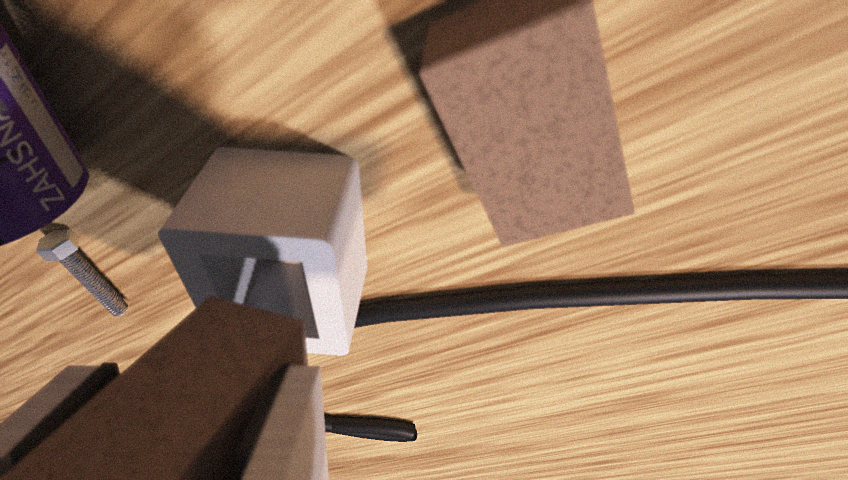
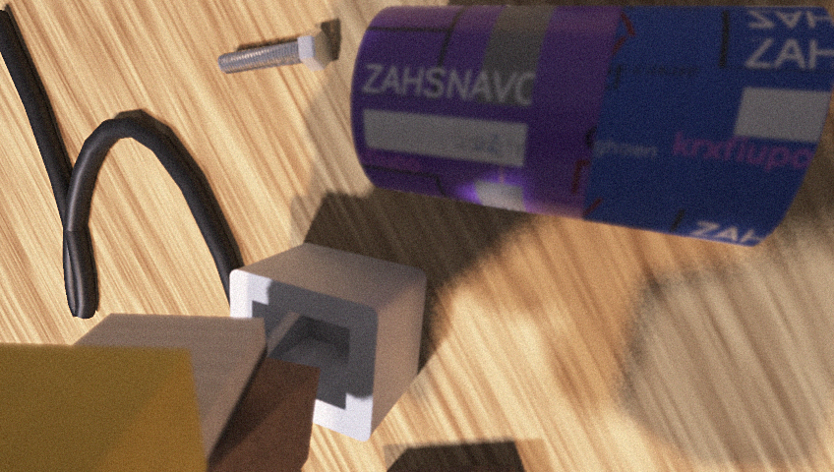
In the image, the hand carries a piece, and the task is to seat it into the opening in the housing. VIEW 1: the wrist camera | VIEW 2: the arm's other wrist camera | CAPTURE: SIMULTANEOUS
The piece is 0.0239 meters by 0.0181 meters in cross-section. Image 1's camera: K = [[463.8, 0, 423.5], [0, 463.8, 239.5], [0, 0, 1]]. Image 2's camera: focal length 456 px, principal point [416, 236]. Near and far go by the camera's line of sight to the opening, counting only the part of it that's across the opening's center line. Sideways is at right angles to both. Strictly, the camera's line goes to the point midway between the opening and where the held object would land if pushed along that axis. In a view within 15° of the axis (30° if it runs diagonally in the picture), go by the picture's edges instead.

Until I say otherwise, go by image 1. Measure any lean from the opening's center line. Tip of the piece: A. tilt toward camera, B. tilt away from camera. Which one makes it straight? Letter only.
A
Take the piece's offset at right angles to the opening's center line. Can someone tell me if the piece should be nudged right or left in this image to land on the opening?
It should be nudged left.
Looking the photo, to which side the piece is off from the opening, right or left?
Right
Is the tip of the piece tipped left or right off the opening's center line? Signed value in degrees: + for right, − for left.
17
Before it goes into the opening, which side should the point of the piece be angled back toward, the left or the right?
It should be angled back toward the left.
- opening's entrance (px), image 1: [264, 300]
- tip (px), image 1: [265, 356]
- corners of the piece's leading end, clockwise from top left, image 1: [215, 296], [303, 320], [311, 410], [234, 386]
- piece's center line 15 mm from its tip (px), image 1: [211, 422]
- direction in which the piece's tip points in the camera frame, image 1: [0.29, -0.48, 0.83]
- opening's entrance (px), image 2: [297, 354]
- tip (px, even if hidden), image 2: [256, 400]
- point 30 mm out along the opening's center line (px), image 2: [179, 440]
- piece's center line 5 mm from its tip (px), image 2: [243, 411]
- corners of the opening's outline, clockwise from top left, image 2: [251, 299], [350, 329], [345, 410], [252, 375]
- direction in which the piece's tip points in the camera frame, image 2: [0.14, -0.04, 0.99]
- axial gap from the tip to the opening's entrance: 12.3 mm
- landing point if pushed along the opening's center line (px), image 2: [296, 369]
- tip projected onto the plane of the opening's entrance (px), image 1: [284, 303]
